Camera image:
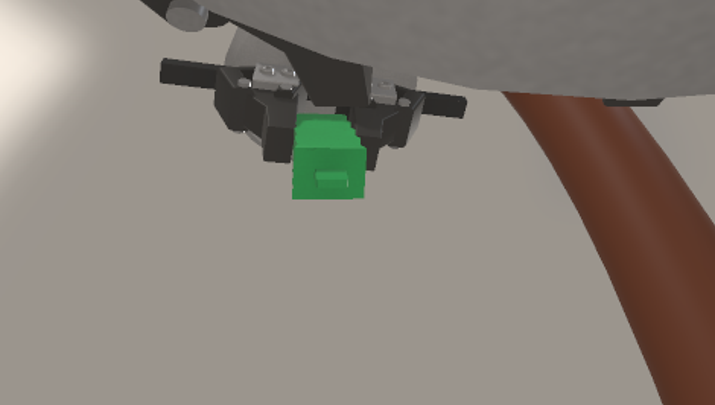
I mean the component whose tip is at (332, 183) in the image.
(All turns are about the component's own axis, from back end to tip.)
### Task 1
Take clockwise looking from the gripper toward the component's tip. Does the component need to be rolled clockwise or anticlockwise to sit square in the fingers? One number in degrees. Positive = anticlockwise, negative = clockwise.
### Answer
5
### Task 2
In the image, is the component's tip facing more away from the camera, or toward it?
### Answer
Toward
